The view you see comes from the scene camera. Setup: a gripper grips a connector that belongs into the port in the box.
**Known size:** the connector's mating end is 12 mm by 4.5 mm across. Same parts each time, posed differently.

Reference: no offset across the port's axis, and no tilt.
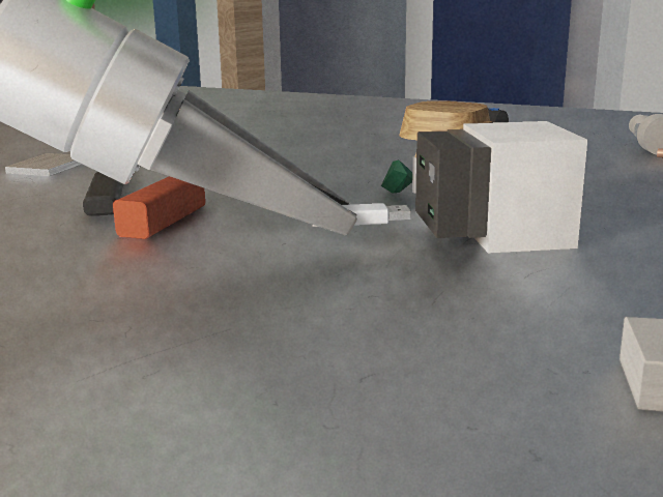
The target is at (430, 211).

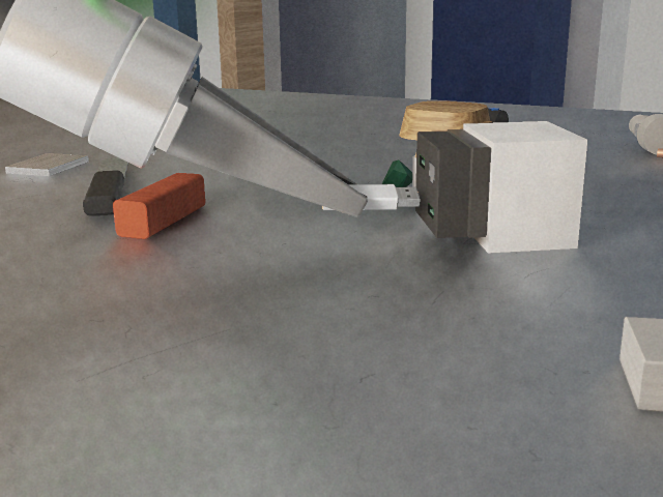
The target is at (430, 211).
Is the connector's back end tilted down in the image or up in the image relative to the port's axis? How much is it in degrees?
Up, 1.8 deg
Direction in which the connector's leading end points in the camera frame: [0.99, -0.02, 0.11]

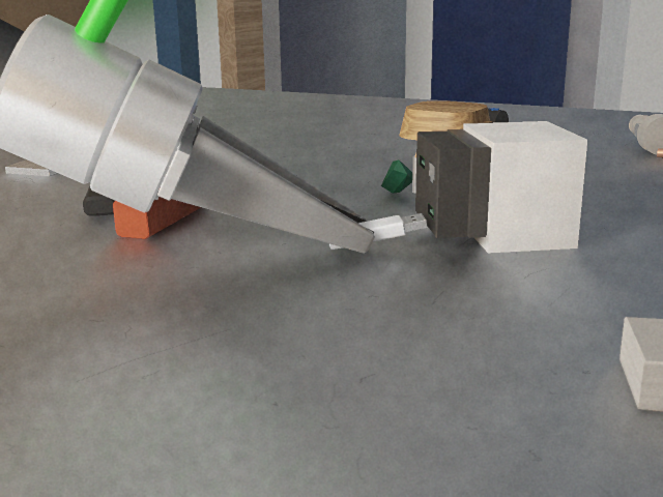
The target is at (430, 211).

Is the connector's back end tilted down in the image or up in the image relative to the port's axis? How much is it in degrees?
Down, 8.7 deg
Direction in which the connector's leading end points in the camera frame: [0.98, -0.20, 0.04]

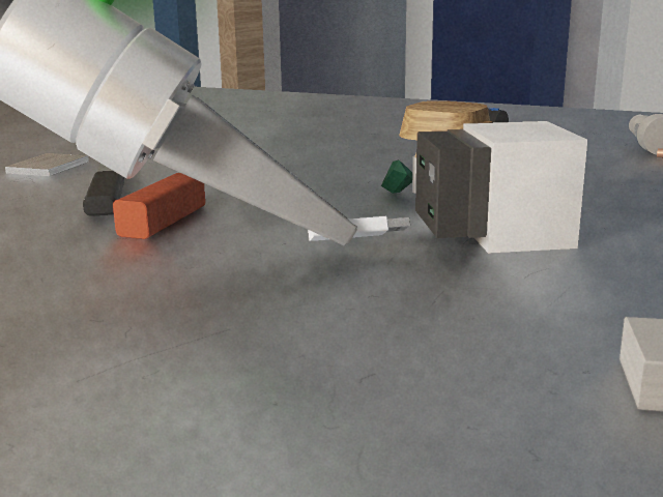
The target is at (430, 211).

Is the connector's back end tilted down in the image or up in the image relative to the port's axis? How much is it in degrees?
Down, 2.0 deg
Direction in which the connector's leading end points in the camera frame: [0.98, -0.09, 0.19]

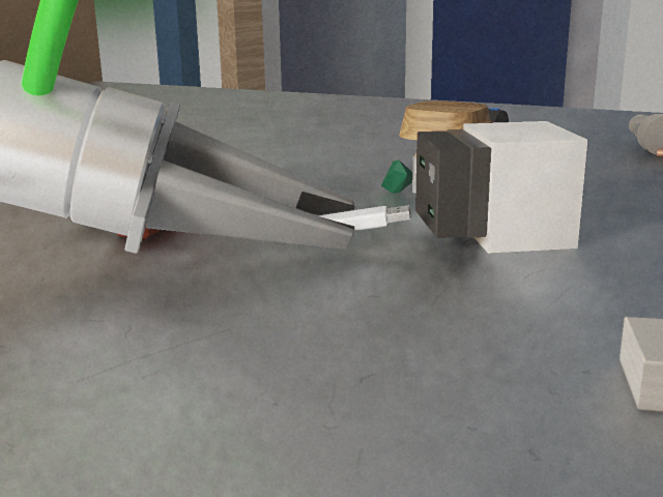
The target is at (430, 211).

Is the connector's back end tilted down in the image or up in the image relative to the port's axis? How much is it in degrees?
Down, 5.8 deg
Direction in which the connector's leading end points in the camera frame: [0.98, -0.14, -0.15]

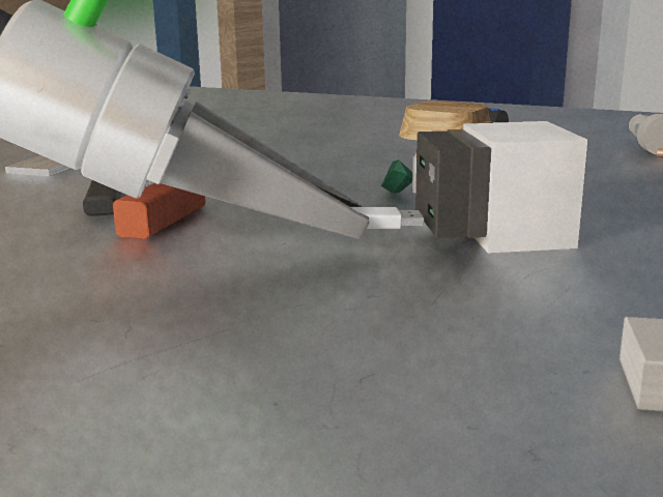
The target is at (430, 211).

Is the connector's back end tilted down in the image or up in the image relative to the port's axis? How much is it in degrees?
Up, 3.0 deg
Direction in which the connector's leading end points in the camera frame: [0.99, 0.00, 0.14]

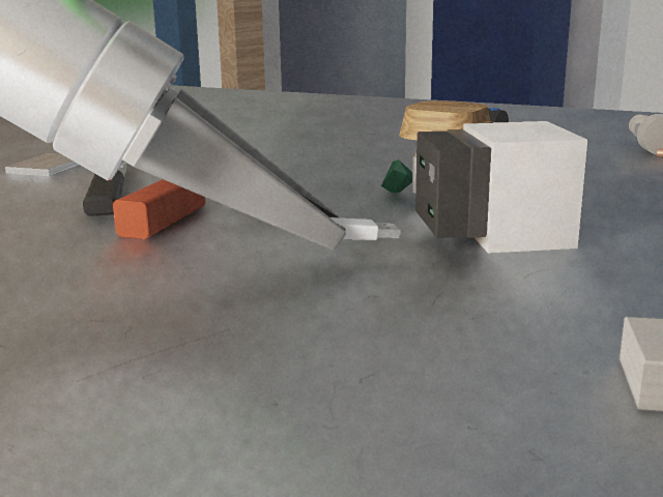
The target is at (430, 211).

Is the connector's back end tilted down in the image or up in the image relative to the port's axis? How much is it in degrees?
Up, 5.2 deg
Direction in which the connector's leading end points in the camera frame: [0.97, 0.04, 0.25]

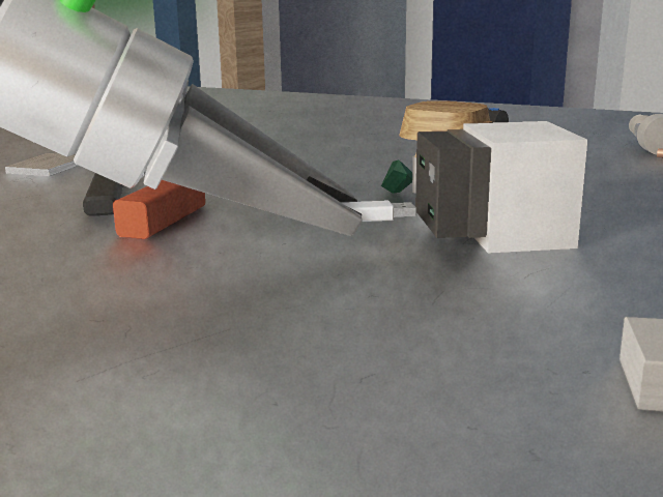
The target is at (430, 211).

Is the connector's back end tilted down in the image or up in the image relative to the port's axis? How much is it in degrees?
0.0 deg
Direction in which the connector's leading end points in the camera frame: [0.99, -0.05, 0.10]
